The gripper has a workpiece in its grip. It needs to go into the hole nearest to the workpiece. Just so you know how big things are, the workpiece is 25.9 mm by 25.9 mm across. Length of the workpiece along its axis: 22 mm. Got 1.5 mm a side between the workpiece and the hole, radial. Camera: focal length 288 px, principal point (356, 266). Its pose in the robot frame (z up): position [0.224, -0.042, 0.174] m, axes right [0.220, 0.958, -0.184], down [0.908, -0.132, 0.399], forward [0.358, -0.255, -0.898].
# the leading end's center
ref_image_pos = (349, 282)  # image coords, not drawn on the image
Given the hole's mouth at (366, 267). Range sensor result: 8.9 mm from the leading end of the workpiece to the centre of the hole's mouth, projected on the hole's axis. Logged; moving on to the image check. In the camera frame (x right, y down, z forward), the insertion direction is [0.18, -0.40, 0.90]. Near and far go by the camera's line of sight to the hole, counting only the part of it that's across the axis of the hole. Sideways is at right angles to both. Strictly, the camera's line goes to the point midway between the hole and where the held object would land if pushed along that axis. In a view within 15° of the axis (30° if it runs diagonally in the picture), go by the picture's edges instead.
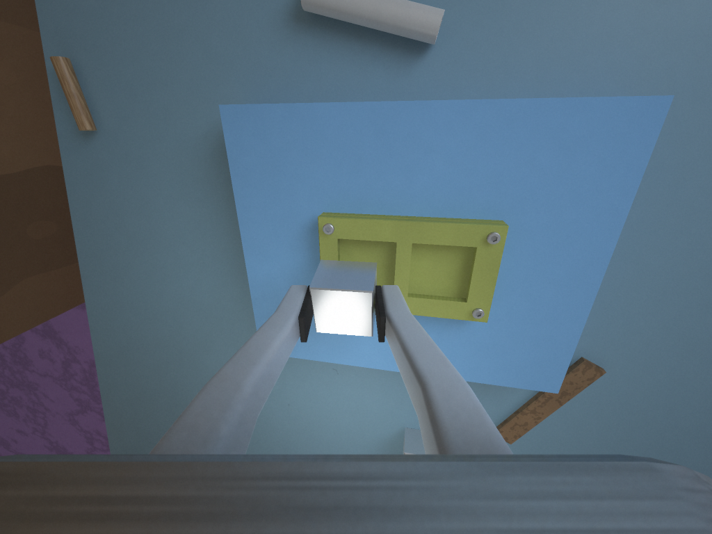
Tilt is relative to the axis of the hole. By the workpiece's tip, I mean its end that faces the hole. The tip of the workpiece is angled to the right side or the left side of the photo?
It is angled to the left side.
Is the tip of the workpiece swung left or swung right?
It's swung left.
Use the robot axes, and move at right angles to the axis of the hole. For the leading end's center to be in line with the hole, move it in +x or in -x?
-x
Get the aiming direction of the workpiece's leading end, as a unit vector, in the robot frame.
[-0.19, -0.01, -0.98]
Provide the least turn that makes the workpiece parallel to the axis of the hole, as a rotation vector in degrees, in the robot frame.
[1, -11, 0]
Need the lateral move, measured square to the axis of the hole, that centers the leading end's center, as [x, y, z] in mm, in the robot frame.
[-3.0, 7.3, 0.0]
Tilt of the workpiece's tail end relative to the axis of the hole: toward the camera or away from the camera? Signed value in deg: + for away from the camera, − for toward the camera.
9
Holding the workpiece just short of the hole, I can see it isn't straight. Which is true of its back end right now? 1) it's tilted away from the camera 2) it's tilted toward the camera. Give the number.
1
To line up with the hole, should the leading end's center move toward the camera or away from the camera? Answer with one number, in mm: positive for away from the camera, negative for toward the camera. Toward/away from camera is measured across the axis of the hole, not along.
-7
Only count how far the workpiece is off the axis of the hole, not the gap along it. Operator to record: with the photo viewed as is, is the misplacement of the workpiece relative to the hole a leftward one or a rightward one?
Leftward
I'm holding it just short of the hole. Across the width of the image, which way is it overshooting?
To the left.
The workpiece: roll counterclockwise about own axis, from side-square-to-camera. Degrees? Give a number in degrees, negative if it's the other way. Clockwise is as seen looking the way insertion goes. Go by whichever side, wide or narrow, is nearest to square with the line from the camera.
13
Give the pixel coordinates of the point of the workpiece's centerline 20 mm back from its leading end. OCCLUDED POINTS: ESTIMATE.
(343, 311)
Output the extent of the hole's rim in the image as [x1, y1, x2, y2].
[337, 238, 396, 295]
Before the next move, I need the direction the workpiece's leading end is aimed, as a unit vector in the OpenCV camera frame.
[0.13, -0.56, 0.82]
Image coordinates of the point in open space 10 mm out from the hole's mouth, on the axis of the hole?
(362, 276)
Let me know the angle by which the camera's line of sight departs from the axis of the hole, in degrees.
25°
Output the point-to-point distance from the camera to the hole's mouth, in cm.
14.4 cm
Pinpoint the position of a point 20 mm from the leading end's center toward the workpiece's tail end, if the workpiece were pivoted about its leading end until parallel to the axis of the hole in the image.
(340, 304)
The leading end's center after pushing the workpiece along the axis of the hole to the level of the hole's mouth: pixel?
(353, 275)
